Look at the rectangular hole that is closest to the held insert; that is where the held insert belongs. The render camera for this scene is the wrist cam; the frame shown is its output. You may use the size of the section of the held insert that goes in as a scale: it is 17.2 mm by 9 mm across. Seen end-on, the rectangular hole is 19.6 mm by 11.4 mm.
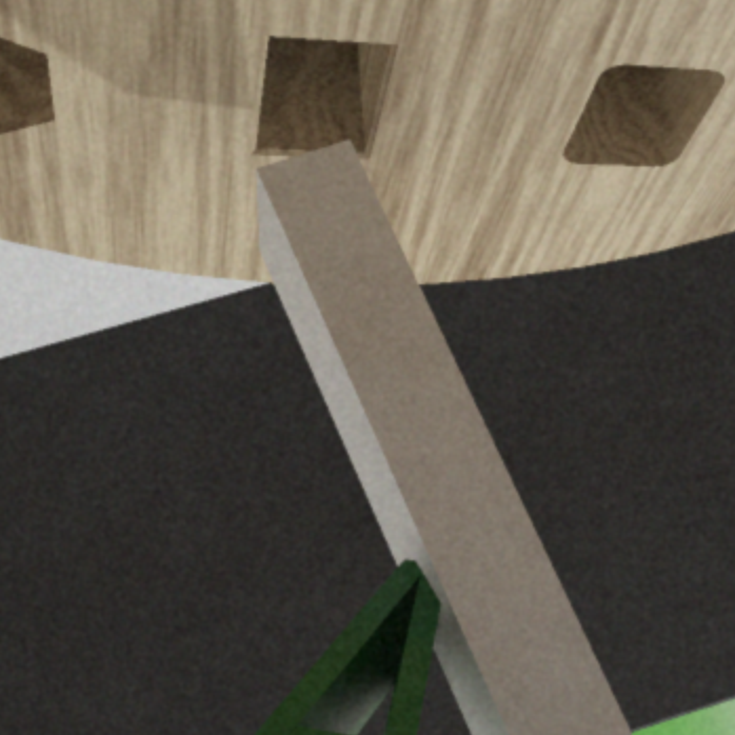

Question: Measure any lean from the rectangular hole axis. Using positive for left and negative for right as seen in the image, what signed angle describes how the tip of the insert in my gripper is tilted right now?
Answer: 19°
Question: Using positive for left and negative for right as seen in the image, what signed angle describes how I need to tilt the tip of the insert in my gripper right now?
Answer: -19°
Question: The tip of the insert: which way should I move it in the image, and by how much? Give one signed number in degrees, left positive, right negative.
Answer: -19°
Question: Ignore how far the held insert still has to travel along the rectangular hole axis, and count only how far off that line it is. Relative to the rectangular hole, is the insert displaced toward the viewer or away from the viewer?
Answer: Away from the viewer
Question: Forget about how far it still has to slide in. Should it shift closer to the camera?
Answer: Yes
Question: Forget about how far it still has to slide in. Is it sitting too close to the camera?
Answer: No
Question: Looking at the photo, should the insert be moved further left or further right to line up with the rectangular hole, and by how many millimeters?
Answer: Further right, 2 mm
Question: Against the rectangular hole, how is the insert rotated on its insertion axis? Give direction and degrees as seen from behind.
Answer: Anticlockwise 5°
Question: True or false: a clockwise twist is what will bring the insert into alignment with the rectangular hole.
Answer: True
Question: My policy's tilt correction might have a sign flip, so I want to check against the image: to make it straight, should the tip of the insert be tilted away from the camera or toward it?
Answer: The tip should be tilted away from the camera.
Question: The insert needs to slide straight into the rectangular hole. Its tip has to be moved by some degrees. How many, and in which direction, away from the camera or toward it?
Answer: 3 degrees, away from the camera.
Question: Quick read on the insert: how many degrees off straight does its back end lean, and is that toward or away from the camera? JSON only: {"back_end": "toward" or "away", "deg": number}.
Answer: {"back_end": "away", "deg": 3}
